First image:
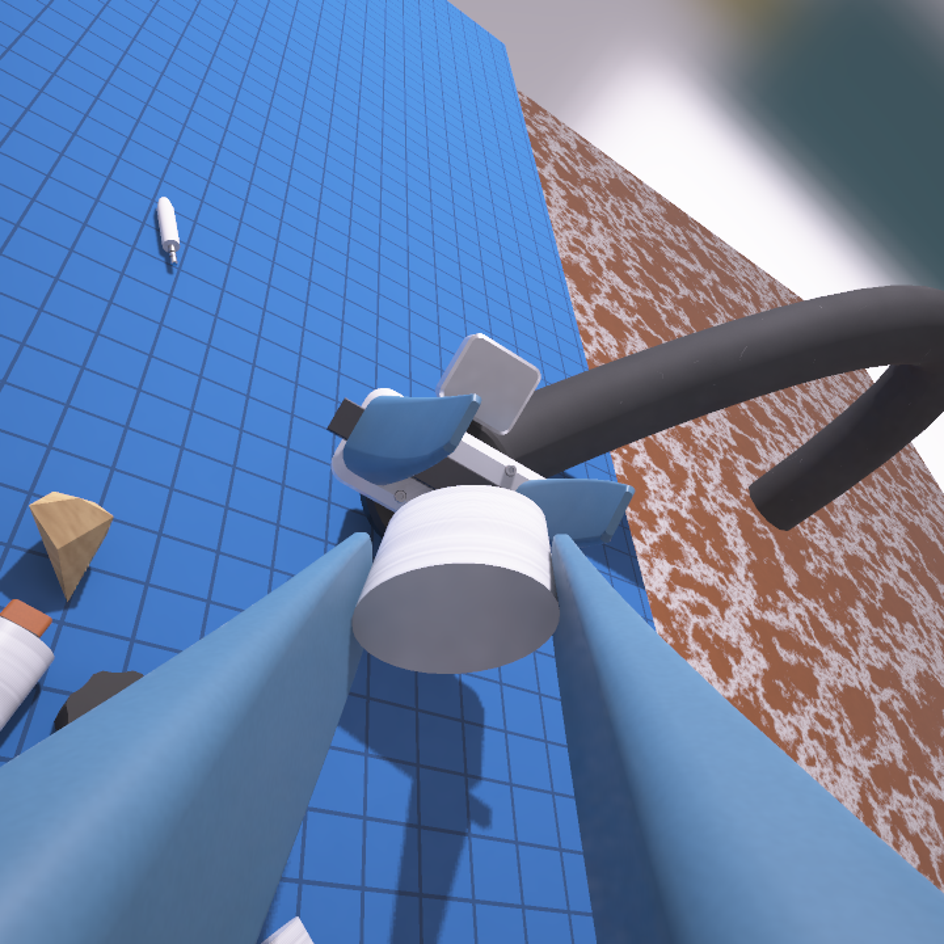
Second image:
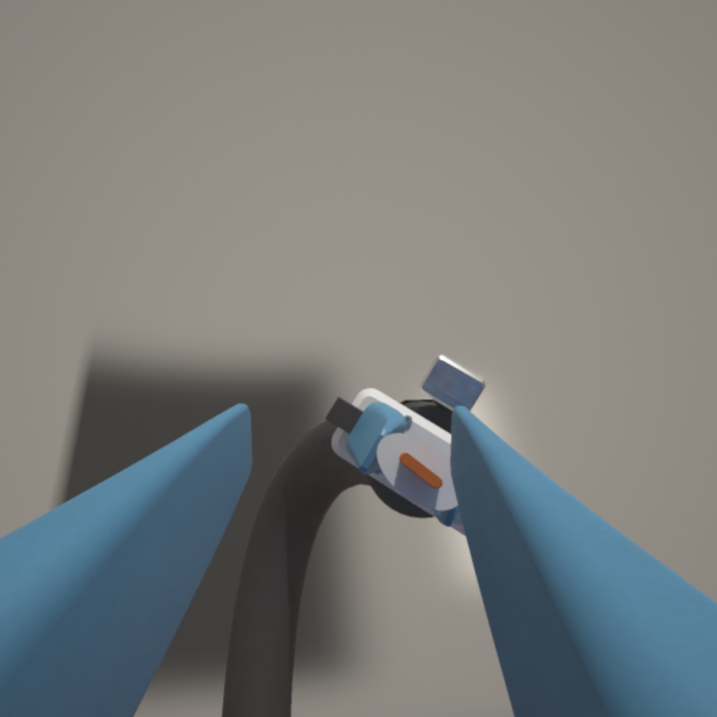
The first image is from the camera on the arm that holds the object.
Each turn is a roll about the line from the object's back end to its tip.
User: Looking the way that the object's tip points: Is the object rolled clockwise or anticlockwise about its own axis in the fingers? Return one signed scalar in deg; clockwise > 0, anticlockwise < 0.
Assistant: -6
